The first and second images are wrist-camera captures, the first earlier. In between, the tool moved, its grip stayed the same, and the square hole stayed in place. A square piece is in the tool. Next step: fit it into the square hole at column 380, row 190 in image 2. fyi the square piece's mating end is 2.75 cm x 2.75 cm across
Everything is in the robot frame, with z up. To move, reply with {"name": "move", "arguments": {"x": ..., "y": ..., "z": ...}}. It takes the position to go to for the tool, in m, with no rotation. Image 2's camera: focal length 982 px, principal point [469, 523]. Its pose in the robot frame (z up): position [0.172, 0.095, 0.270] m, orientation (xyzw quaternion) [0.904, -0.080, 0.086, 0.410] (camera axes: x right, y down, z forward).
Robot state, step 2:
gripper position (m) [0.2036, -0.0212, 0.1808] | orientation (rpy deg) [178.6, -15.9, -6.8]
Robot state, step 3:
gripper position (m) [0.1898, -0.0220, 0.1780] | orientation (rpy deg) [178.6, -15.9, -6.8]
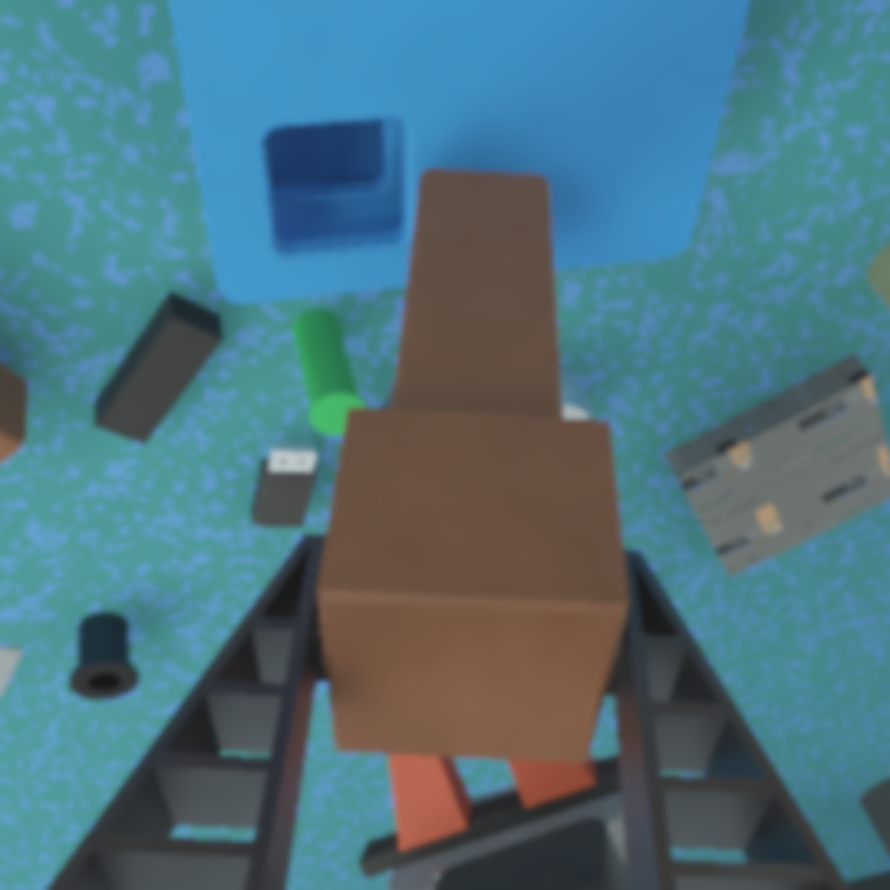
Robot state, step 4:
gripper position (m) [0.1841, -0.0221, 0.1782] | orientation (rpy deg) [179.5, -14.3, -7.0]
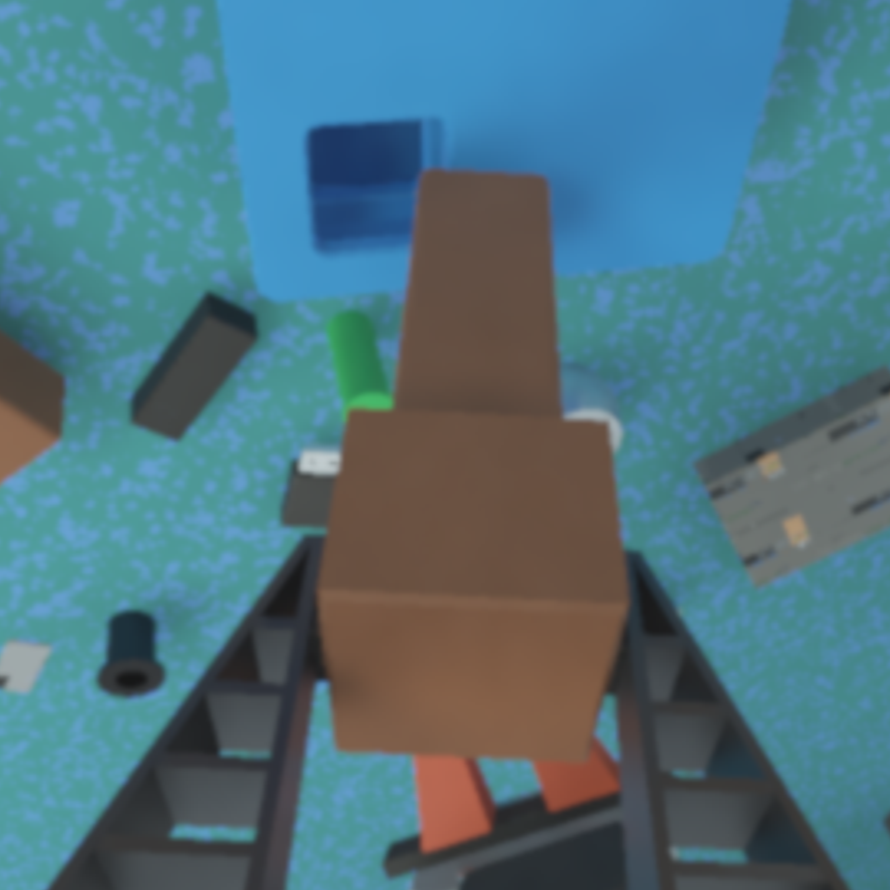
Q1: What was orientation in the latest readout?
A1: [179.5, -14.3, -7.0]
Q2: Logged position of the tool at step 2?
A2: [0.2036, -0.0212, 0.1808]
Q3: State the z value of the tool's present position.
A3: 0.1782 m
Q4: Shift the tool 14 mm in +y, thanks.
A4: {"name": "move", "arguments": {"x": 0.1841, "y": -0.0081, "z": 0.1782}}
